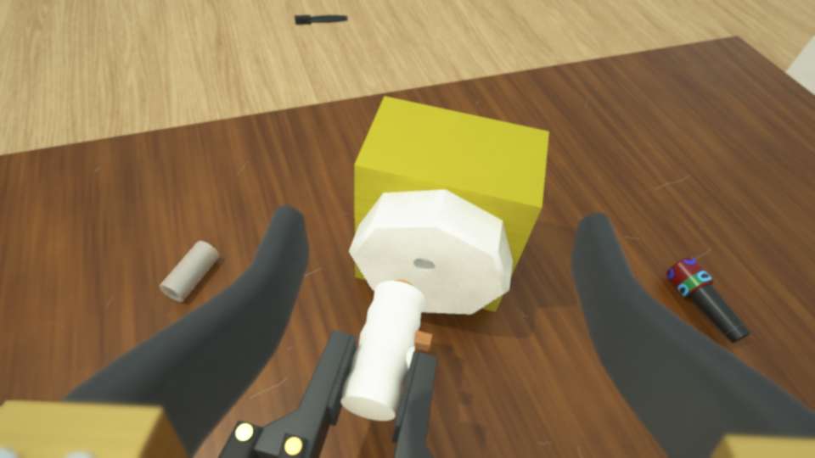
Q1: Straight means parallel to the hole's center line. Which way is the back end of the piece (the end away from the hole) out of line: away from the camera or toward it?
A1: Toward it

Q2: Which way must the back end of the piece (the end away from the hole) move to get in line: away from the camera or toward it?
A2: Away from the camera

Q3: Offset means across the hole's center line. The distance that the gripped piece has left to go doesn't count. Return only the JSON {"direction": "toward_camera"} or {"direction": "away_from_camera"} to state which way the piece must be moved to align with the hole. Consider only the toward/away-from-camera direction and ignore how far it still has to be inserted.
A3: {"direction": "away_from_camera"}

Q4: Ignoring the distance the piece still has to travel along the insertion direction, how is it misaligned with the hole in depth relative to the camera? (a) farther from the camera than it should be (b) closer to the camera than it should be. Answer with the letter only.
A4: b

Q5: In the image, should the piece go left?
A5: No

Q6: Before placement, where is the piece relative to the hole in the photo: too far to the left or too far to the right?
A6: It's too far to the left.
